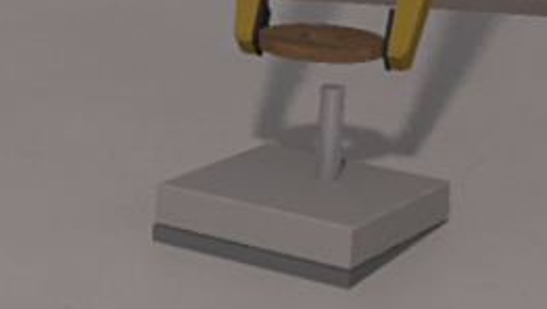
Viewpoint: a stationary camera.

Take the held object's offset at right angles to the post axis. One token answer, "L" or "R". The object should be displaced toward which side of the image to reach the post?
R

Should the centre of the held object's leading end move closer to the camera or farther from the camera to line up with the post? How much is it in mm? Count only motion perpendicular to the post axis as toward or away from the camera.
Hard to tell from this view: probably between 10.0 mm closer and 3.0 mm farther. I'd look again from closer, or from another side.

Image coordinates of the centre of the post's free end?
(333,86)

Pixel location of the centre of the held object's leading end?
(321,49)

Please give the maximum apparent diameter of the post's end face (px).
25 px

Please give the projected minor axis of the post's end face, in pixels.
5 px

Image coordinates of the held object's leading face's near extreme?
(320,62)

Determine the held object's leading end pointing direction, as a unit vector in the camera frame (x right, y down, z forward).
[-0.04, 0.97, 0.22]

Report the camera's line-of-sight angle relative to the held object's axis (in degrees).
78°

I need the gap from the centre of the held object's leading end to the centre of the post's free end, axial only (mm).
10.3 mm

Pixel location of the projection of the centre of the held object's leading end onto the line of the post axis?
(336,52)

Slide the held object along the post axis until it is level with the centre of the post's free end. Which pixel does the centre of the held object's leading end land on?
(318,83)
